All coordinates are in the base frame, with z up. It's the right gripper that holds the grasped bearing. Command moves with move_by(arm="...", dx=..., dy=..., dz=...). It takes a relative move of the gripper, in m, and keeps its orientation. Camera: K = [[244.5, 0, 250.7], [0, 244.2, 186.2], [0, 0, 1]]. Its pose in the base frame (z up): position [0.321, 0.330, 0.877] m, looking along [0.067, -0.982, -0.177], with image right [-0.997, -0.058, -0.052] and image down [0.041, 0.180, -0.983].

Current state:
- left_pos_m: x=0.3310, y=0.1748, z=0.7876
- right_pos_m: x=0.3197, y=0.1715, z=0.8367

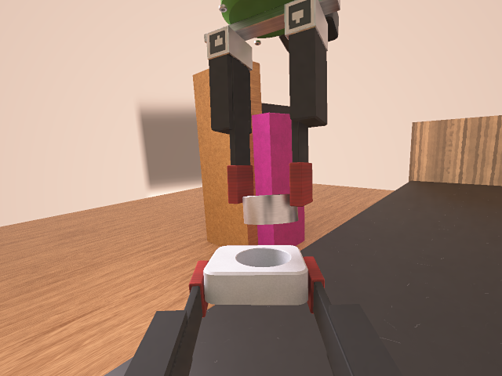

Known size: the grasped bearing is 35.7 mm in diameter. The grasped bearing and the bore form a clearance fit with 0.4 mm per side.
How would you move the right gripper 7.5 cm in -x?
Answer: move_by(arm="right", dx=-0.0750, dy=0.0000, dz=0.0000)
